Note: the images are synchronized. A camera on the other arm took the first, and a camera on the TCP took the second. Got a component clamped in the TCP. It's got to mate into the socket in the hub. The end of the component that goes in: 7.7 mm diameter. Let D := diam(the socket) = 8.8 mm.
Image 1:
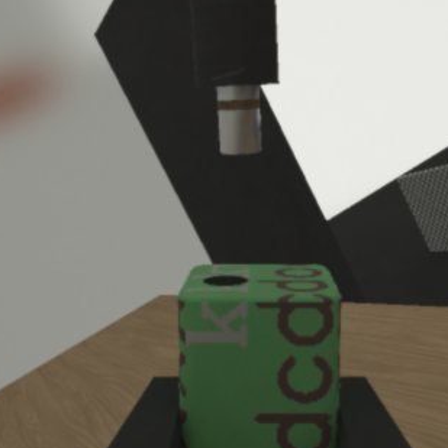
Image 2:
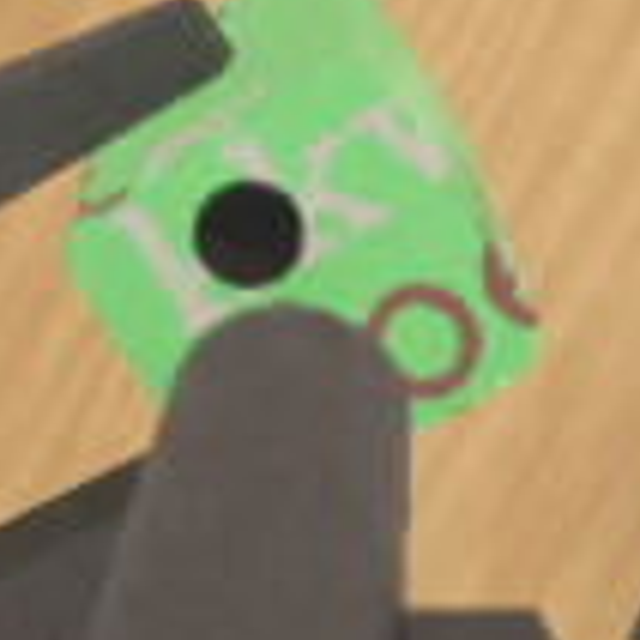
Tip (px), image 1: (241, 152)
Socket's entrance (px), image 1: (225, 280)
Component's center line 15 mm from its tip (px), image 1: (236, 71)
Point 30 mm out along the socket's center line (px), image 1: (224, 122)
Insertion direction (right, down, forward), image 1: [0.00, 0.99, 0.13]
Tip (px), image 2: (299, 357)
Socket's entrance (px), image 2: (248, 234)
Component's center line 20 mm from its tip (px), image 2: (280, 466)
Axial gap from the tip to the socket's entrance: 25 mm
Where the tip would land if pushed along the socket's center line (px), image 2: (290, 253)
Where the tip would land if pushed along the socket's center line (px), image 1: (241, 278)
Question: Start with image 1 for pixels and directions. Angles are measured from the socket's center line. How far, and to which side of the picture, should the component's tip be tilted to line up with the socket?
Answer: 3° to the left
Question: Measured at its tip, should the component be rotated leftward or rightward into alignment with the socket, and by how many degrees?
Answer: Leftward, 3°
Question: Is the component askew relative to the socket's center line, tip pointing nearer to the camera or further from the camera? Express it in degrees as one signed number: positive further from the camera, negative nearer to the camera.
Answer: 4
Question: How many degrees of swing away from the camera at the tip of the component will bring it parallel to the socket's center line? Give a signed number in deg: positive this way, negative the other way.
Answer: -4
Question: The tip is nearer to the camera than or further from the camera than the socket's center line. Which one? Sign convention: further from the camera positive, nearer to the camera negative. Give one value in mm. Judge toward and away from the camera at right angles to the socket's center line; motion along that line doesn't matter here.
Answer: 2
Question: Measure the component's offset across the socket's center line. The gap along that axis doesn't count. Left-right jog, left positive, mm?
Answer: 3 mm
